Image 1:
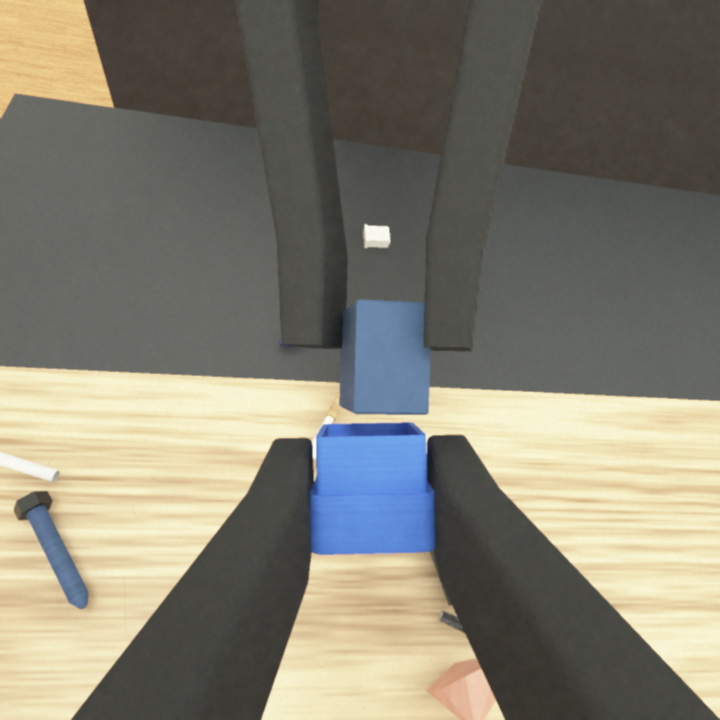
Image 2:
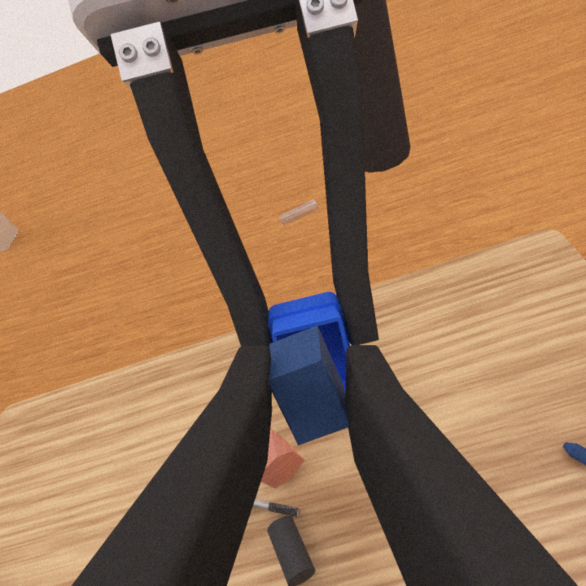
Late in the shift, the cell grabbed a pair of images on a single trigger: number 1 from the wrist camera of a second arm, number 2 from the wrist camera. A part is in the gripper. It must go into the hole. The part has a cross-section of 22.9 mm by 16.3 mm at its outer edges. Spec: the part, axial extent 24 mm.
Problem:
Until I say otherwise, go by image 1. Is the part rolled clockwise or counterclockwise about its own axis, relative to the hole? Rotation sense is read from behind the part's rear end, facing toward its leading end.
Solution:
Counterclockwise
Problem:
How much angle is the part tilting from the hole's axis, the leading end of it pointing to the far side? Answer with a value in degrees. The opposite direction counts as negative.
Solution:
0
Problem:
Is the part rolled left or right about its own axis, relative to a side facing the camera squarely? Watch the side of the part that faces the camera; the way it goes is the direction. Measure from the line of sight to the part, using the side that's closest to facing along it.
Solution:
Right
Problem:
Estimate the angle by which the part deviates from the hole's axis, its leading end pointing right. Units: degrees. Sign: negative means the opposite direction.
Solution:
-3
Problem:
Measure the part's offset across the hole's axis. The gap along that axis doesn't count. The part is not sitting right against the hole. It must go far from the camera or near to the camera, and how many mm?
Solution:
Far from the camera, by 3.4 mm.
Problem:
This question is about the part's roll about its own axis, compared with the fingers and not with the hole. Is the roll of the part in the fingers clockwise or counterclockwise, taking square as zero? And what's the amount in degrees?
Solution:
23° counterclockwise
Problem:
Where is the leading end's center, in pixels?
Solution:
(380, 410)
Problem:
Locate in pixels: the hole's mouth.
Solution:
(369, 428)
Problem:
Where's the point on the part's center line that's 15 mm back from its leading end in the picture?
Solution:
(382, 346)
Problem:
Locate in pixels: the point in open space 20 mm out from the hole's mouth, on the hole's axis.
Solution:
(367, 344)
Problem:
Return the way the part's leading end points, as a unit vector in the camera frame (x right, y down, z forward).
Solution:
[-0.03, 1.00, -0.03]
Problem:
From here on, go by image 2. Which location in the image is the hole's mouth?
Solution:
(316, 365)
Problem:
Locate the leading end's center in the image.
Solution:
(307, 364)
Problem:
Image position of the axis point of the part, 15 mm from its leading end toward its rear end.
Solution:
(308, 387)
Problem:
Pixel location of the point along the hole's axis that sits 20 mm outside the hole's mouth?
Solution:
(322, 395)
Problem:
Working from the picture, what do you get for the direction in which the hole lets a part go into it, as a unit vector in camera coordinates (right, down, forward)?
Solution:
[-0.05, -0.28, 0.96]
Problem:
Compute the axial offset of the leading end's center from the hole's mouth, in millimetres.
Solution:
4.5
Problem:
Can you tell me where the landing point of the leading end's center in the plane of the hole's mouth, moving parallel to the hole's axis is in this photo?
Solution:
(306, 358)
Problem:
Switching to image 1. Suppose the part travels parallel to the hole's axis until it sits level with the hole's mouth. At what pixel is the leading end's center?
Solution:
(380, 430)
